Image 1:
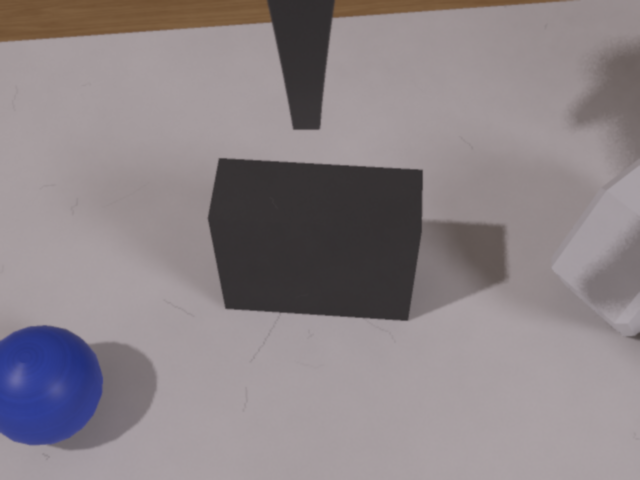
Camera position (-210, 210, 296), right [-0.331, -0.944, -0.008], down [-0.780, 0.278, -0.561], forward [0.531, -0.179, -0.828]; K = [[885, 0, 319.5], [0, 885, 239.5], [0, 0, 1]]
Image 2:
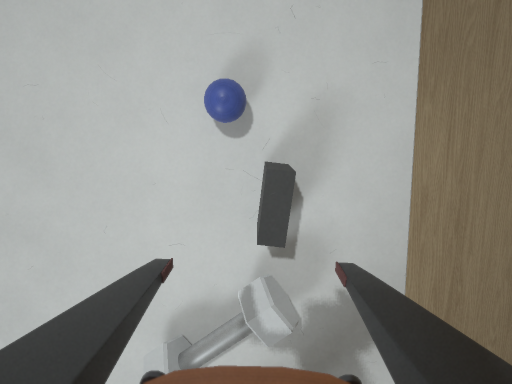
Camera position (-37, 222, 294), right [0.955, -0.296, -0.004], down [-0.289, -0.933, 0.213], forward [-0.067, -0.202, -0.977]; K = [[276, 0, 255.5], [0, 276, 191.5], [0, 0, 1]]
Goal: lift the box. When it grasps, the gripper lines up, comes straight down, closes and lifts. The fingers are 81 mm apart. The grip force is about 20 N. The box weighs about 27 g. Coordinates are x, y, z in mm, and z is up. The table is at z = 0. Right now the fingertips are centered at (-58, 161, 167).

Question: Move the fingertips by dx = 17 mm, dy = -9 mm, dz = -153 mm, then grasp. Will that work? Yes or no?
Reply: Yes
